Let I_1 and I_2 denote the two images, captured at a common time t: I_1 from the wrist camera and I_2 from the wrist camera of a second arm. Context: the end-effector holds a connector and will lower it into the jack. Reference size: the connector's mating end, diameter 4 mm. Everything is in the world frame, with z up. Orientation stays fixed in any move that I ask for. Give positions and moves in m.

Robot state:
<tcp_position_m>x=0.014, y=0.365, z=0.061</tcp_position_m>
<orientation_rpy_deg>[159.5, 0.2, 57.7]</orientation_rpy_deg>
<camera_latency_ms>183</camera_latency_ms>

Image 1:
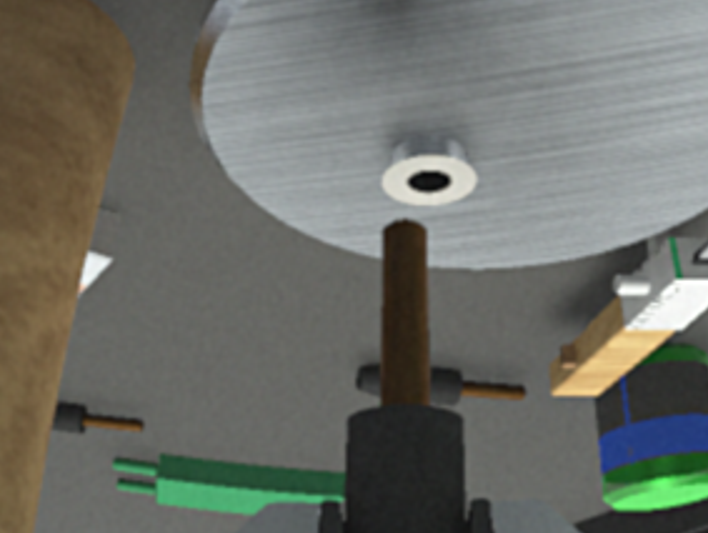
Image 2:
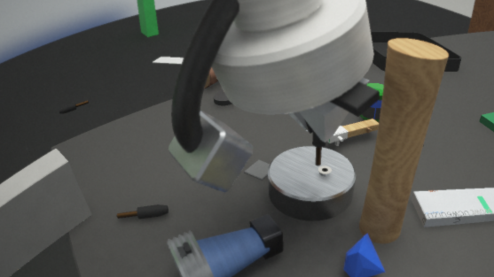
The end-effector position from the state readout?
x=0.014, y=0.365, z=0.061

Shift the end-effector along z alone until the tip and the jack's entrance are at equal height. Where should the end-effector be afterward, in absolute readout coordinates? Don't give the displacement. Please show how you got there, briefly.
Now at x=0.014, y=0.365, z=0.061
Move by x=0.000, y=0.000, z=-0.011
x: 0.014 + 0.000 = 0.014
y: 0.365 + 0.000 = 0.365
z: 0.061 - 0.011 = 0.050
So: x=0.014, y=0.365, z=0.050
